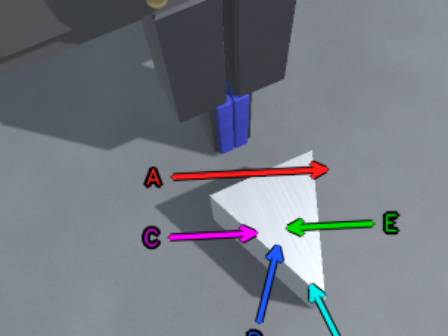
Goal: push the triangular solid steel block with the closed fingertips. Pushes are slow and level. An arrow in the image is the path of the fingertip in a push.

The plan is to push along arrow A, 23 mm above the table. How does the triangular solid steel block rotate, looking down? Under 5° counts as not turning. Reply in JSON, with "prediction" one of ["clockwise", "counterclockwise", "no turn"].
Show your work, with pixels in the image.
The push goes from (174, 177) to (324, 169).
In the image, it goes mostly right.
The center of mass is at (278, 225). Projected to the push's height, it's at (280, 218).
The push's line passes above the center of mass.
Pushing right, above the center of mass, turns it clockwise.
Answer: {"prediction": "clockwise"}
